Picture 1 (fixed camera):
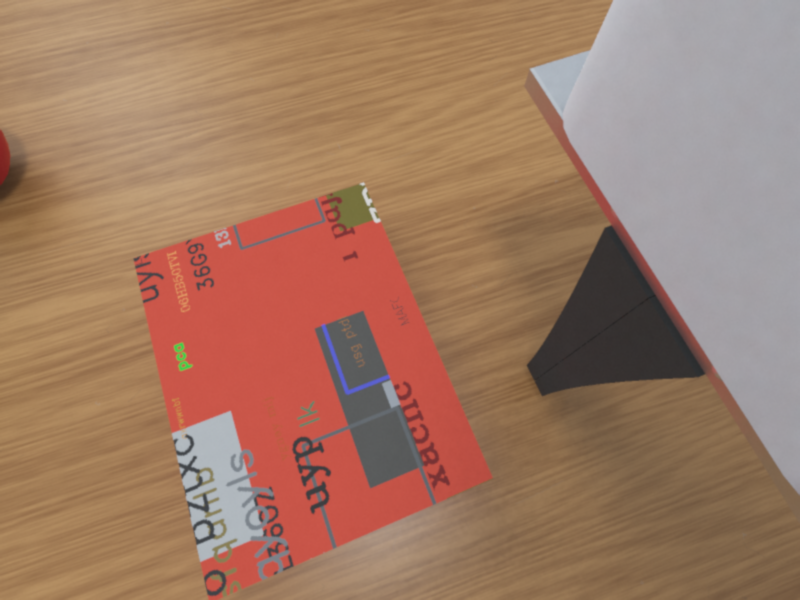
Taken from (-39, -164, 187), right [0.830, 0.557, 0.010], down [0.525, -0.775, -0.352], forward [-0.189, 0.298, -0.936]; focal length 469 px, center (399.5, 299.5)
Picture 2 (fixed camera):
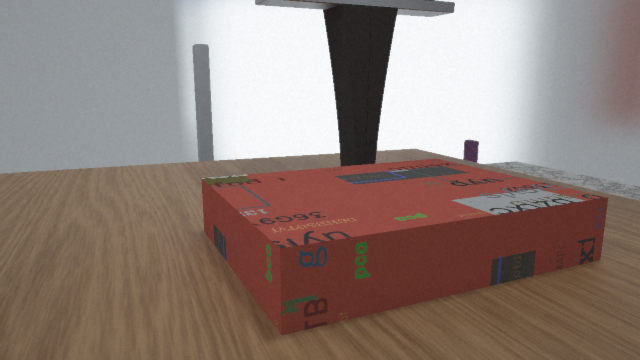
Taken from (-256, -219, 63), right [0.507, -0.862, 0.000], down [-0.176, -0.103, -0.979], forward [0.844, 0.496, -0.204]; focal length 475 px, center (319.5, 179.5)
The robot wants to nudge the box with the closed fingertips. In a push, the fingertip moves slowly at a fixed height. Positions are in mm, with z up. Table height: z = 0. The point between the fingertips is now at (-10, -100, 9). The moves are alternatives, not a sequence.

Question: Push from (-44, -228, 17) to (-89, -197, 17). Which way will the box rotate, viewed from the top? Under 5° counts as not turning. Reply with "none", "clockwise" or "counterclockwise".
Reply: clockwise

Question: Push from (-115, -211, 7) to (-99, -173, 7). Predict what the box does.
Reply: It slides along with almost no turn.

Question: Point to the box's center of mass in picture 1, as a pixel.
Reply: (304, 366)

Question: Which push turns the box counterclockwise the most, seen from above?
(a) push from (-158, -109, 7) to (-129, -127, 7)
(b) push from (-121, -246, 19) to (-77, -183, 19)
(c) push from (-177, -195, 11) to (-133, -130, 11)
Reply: (b)

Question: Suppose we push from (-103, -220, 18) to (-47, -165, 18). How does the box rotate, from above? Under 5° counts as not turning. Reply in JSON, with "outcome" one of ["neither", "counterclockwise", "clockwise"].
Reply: {"outcome": "counterclockwise"}

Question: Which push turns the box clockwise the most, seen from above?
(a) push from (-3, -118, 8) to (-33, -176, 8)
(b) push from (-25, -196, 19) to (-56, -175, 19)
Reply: (a)
